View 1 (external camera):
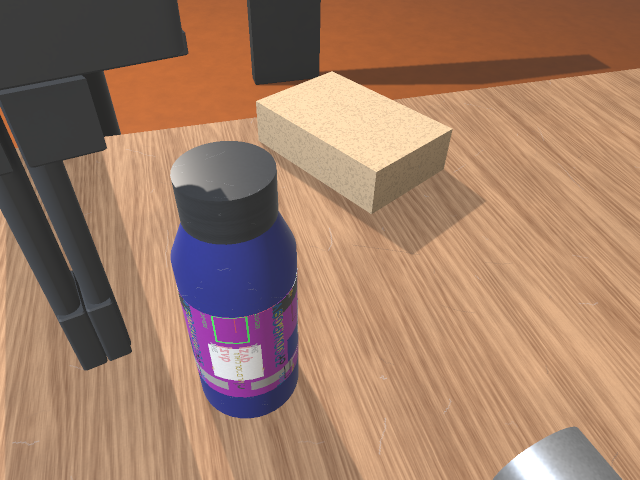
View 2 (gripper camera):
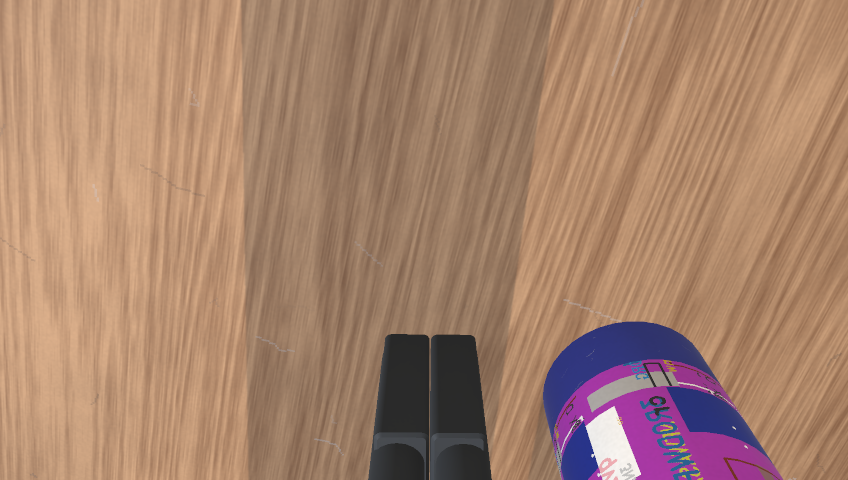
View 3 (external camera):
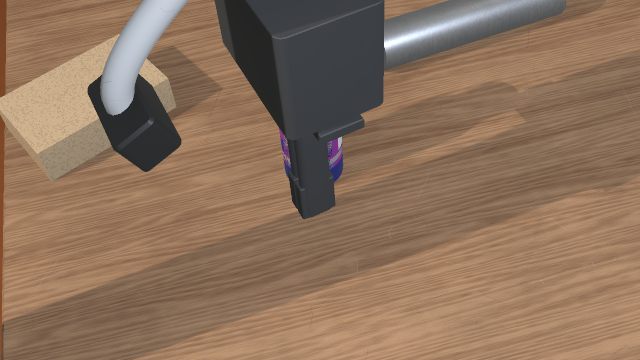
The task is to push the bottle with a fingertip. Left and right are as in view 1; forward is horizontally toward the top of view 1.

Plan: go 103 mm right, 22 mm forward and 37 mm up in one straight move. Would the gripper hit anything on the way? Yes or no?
Yes
